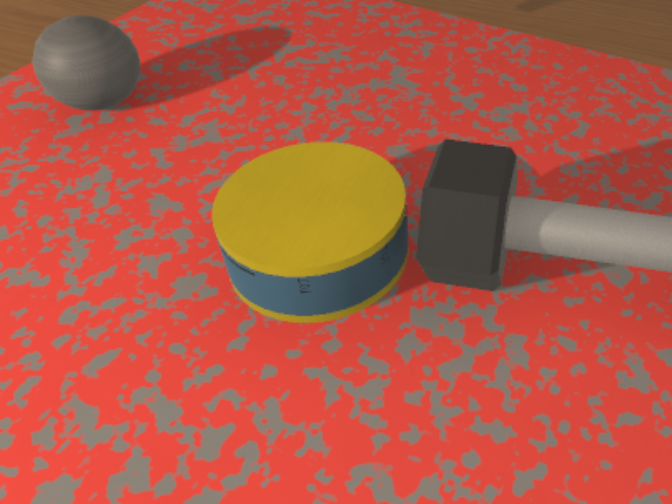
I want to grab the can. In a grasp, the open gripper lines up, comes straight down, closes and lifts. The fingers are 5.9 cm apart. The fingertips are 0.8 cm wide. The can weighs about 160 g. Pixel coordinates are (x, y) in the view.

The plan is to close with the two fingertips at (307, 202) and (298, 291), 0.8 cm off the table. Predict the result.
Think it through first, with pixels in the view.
Way in: a finger hits the can at (289, 154).
Answer: A finger hits the can on the way in.
